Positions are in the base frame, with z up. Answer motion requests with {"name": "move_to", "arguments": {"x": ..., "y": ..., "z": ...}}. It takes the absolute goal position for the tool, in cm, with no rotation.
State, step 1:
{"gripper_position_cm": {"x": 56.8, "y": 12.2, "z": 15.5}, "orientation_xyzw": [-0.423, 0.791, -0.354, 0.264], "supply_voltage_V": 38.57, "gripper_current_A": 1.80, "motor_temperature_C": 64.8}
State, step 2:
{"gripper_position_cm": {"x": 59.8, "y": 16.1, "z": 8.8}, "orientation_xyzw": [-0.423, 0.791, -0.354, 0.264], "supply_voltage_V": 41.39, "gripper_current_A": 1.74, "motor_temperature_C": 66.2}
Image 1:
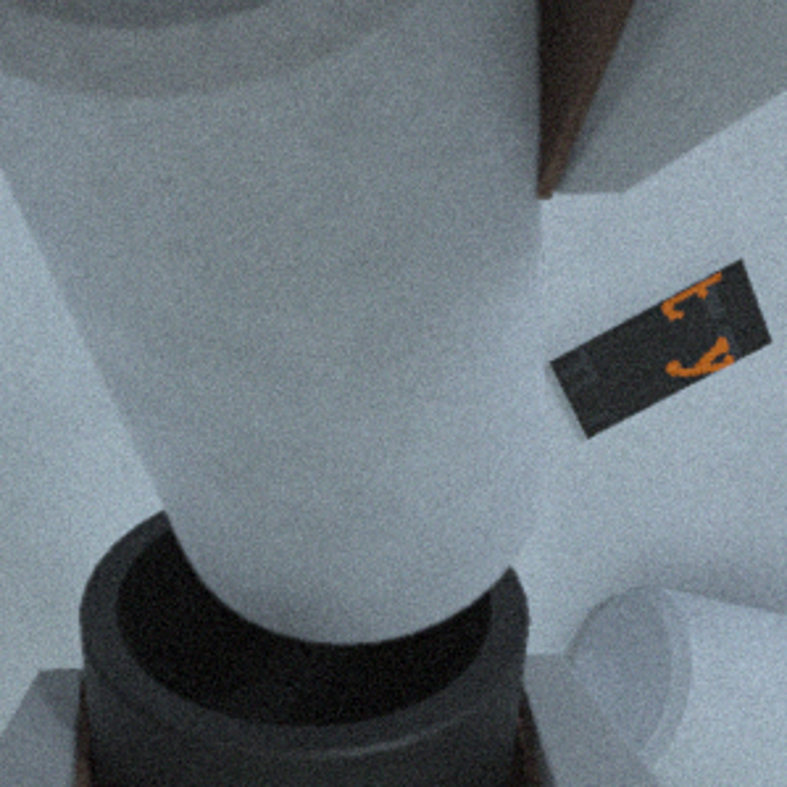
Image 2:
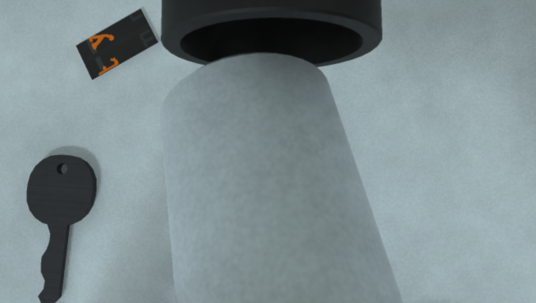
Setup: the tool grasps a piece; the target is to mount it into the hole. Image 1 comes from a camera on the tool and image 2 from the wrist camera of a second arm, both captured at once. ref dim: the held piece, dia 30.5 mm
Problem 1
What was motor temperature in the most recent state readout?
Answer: 66.2 C

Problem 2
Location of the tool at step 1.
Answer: {"x": 56.8, "y": 12.2, "z": 15.5}
